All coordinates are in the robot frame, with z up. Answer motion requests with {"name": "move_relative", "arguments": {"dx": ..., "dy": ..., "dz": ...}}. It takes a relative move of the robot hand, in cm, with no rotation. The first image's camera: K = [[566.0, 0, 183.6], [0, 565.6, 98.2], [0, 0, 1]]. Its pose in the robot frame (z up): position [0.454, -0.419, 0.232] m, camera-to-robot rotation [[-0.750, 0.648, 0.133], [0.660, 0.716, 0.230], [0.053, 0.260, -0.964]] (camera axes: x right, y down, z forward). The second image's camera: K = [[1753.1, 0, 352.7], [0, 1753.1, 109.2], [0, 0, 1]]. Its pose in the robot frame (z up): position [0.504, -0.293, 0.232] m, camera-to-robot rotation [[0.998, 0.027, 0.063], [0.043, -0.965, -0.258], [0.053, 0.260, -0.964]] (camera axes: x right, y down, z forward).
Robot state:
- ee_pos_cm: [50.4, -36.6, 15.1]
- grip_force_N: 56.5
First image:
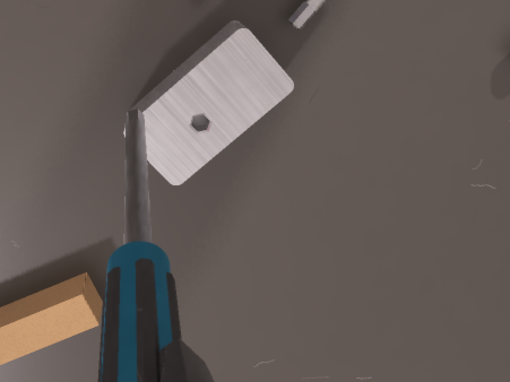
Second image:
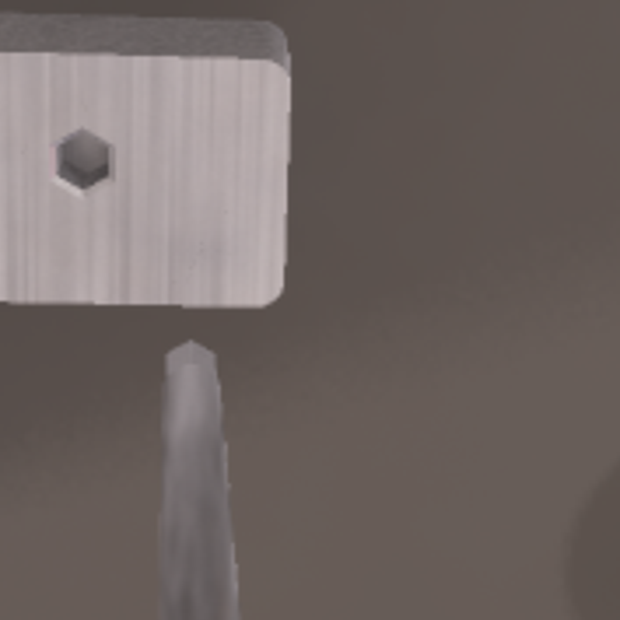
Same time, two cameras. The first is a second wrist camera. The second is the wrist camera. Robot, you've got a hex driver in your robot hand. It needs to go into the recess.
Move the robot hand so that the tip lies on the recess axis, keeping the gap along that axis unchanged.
{"name": "move_relative", "arguments": {"dx": -1.4, "dy": 2.2, "dz": 0.0}}
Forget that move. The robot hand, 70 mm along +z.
{"name": "move_relative", "arguments": {"dx": 0.0, "dy": 0.0, "dz": 7.0}}
